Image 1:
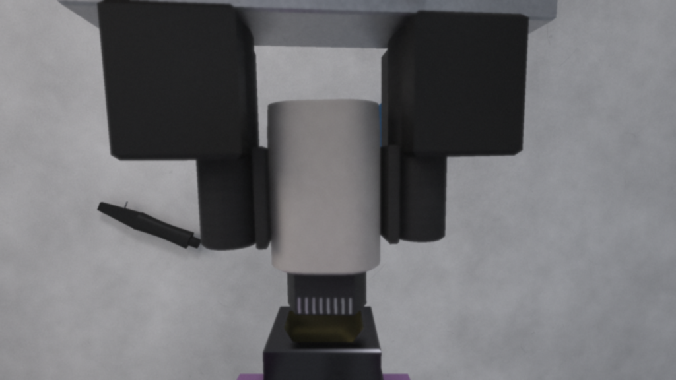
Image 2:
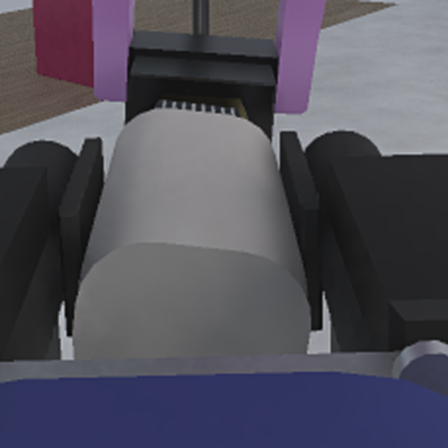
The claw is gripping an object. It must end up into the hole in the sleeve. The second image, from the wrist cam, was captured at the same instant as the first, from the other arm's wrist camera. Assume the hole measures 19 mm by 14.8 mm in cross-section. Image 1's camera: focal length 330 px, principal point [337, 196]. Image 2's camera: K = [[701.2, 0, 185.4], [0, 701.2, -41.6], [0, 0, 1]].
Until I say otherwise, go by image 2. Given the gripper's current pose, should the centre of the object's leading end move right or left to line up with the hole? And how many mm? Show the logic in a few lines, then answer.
Tip at [193, 144], hole at [198, 136]
Gap along the axis ≈ 6.6 mm
Pushed straight in, it lands at [194, 128]
Its miss has a component of 5.0 px left
Scale that way ≈ 5.77 px/mm
Offset = 5.0 / 5.77 = 0.9 mm
So: 0.9 mm right

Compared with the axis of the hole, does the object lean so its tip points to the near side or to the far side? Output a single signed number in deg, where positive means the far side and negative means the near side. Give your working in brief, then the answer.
If it were straight, the object would be seen about 23° from end-on
It's seen about 24° from end-on
Its back end leans 24 - 23 = 1° to the far side, so its tip points to the near side
So: -1

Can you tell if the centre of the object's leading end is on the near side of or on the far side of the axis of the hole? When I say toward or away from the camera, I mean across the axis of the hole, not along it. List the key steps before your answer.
Image 2: tip at [193, 144], hole at [198, 136]
Image 1: tip at [327, 301], hole at [324, 325]
Let g be the gap along the axis, d the offset away from image 2's camera, and s the offset to the right in image 2
s ≈ -0.9 mm
In image 2 it looks 1.2 mm out along the axis: 0.39 g + 0.92 d + 0.01 s = 1.2
In image 1 it looks 5.1 mm out along the axis: 0.88 g + 0.48 d = 5.1
Solving: g = 6.6 mm, d = -1.5 mm
So: Near side
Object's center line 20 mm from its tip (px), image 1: [326, 218]
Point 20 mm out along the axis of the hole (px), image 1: [323, 245]
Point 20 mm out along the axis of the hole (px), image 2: [197, 192]
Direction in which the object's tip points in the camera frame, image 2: [0.02, -0.17, 0.99]
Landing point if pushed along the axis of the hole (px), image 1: [327, 328]

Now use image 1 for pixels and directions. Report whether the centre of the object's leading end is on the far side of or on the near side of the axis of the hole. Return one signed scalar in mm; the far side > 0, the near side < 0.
-1.5

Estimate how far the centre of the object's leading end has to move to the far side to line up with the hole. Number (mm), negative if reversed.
1.5
